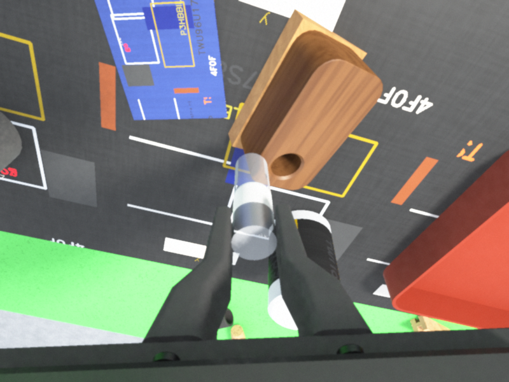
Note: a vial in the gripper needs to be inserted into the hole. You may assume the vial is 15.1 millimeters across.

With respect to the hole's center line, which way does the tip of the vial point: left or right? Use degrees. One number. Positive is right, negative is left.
5
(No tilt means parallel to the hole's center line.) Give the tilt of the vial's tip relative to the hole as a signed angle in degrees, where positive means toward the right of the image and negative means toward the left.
+5°
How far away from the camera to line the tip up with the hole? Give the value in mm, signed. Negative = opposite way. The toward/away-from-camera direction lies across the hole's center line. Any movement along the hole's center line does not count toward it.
11
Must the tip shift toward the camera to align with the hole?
No
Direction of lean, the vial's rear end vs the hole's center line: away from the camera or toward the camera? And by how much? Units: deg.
Toward, 18°
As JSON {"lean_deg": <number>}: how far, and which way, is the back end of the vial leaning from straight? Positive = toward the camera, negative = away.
{"lean_deg": 18}
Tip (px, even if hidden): (251, 166)
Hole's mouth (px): (286, 167)
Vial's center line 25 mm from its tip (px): (252, 195)
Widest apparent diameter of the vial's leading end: 29 px
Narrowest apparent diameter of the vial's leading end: 25 px
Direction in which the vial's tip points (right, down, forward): [-0.03, -0.54, 0.84]
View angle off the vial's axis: 28°
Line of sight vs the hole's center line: 47°
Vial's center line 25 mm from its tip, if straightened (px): (263, 206)
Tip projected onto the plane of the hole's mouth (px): (250, 163)
